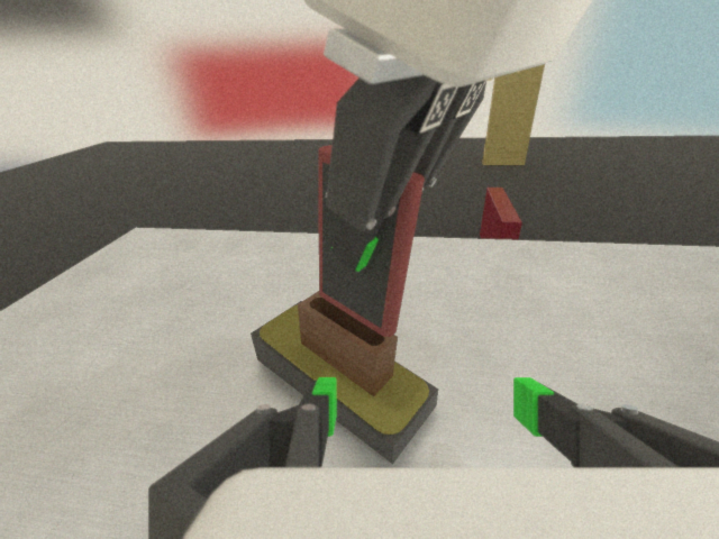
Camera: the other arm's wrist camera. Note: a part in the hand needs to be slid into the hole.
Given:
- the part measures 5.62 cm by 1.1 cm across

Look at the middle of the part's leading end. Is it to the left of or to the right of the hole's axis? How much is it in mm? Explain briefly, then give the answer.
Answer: Leading end at (355, 310), hole at (345, 319)
Gap along the axis ≈ 9.1 mm
Pushed straight in, it lands at (355, 322)
Its miss has a component of 10.3 px to the right
Scale that way ≈ 1.63 px/mm
Offset = 10.3 / 1.63 = 6.3 mm
Final answer: 6.3 mm right

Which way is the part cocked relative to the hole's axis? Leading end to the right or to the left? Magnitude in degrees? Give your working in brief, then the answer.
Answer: Leading end at (355, 310)
20 mm back along its center line: (357, 284)
If it were straight, that would be at (356, 284)
The difference has a component of 1.3 px to the right
At about 1.77 px/mm, that's 1.3 / 1.77 = 0.7 mm
Its tail end leans asin(0.7 / 20) = 2° that way, so its leading end points to the left
Final answer: 2° left

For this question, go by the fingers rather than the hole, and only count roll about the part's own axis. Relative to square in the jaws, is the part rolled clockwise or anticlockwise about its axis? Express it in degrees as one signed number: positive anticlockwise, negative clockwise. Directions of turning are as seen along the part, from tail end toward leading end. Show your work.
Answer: Across its leading end, its midline runs from (322, 290) to (393, 334)
Square in the fingers, that would run from (320, 292) to (395, 331)
So it's rolled about 5° clockwise
Final answer: -5
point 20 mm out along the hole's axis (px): (345, 294)
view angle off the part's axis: 47°
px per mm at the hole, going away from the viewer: 1.1
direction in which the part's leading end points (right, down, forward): [-0.06, 0.81, 0.59]
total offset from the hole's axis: 6.6 mm
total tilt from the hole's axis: 2°
